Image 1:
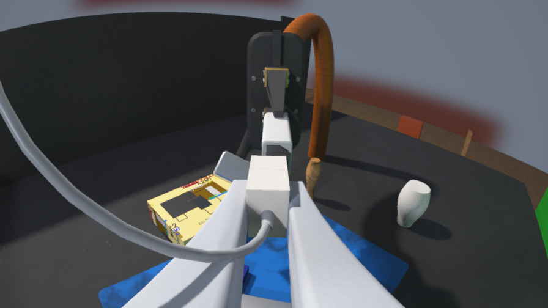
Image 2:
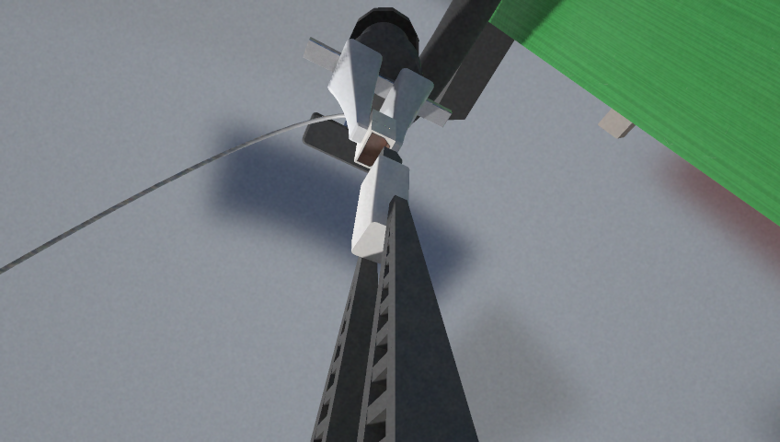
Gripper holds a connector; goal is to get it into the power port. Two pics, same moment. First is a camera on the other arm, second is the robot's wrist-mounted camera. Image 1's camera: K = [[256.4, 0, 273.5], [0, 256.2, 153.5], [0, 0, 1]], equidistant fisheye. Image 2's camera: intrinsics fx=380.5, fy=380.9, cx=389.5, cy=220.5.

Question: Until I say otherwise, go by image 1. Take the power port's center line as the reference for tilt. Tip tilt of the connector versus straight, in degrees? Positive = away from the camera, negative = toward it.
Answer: +5°
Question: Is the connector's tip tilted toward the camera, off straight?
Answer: No.
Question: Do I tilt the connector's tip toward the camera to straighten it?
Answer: Yes.
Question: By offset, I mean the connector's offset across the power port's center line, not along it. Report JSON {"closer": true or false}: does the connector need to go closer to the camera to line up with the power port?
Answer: {"closer": true}
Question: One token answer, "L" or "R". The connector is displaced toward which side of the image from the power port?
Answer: R
